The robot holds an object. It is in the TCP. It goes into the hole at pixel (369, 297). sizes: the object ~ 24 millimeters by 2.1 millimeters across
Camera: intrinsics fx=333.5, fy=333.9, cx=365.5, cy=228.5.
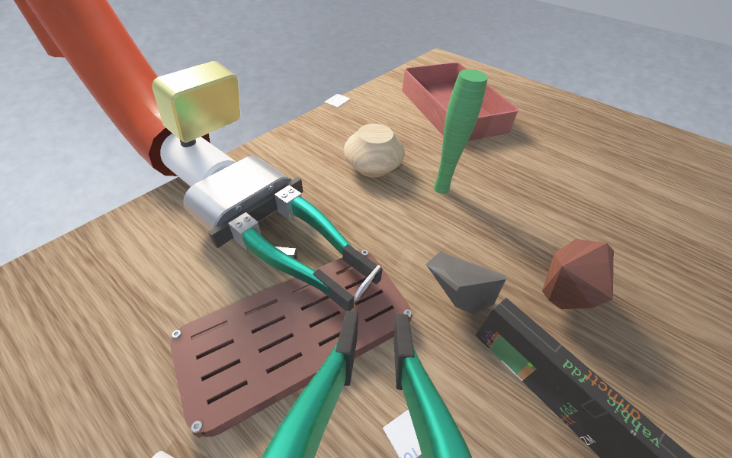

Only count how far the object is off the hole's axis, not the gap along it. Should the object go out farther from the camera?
Yes
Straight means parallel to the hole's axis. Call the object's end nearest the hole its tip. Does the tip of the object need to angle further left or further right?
Further right
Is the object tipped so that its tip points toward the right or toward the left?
Its tip points toward the left.
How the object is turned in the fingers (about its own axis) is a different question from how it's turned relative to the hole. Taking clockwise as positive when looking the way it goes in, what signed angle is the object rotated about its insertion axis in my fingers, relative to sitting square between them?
-6°
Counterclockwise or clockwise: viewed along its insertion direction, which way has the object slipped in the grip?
It has slipped counterclockwise in the grip.
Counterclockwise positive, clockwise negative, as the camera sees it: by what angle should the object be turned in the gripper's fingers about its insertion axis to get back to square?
-6°
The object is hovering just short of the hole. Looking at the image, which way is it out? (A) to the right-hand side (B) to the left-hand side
B
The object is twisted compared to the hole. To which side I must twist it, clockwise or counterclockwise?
Clockwise
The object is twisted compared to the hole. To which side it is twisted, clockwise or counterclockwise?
Counterclockwise
